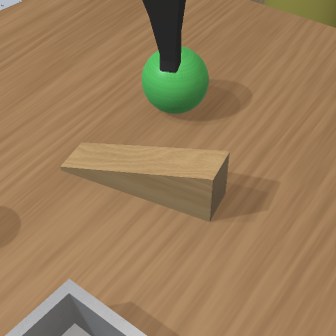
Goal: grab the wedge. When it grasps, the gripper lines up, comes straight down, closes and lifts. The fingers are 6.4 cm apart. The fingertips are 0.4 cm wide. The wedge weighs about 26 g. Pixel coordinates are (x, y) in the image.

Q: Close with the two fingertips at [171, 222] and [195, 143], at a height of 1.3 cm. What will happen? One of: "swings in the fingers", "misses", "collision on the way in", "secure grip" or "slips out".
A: secure grip
